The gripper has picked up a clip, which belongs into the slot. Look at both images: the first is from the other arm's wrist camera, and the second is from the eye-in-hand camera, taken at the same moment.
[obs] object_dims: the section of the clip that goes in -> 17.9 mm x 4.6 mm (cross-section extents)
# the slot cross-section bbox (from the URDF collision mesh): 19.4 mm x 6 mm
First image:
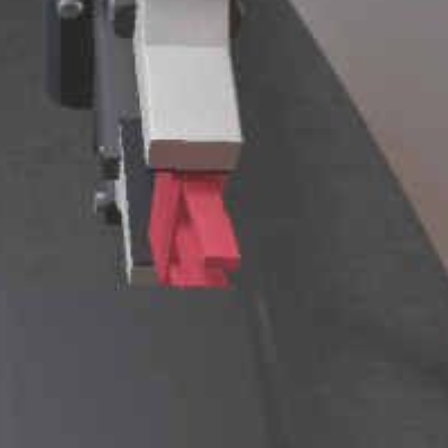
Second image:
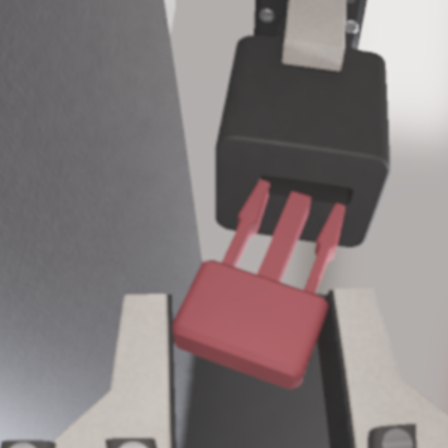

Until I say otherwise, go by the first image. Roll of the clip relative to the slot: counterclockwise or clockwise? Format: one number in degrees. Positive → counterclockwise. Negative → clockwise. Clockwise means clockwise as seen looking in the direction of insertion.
1.6
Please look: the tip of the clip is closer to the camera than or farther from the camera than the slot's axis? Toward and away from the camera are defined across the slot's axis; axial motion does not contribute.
farther
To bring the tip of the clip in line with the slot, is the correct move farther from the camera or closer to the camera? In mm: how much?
closer, 4 mm
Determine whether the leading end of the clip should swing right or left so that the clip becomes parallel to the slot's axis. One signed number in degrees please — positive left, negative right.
2.3
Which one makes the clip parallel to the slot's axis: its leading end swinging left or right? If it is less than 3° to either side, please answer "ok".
ok
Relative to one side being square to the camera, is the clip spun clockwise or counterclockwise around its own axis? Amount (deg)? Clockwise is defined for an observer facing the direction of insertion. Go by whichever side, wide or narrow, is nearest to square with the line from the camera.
counterclockwise, 21.3°
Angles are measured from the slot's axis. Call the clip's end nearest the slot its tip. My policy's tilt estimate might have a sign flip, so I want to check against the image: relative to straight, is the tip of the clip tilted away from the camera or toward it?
The tip is tilted toward the camera.
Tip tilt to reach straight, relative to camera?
12.6° away from the camera.
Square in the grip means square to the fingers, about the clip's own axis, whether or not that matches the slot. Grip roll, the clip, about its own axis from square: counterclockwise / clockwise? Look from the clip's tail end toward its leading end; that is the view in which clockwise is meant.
counterclockwise
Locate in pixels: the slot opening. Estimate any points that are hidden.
(137, 370)
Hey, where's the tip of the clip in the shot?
(212, 308)
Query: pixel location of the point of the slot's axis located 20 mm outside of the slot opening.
(124, 250)
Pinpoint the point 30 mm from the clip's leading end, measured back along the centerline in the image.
(182, 194)
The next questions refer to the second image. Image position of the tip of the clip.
(300, 200)
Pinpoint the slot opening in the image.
(305, 190)
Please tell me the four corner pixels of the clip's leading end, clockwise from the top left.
(259, 179), (345, 206), (341, 221), (258, 195)
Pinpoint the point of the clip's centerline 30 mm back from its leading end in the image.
(242, 340)
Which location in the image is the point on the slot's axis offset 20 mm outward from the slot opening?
(297, 273)
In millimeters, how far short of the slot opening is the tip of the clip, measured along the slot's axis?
11 mm
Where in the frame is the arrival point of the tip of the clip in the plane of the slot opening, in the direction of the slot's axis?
(305, 154)
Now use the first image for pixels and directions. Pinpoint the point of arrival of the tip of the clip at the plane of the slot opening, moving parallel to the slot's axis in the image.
(224, 378)
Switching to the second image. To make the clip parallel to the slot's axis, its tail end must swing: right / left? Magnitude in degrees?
right, 12.7°
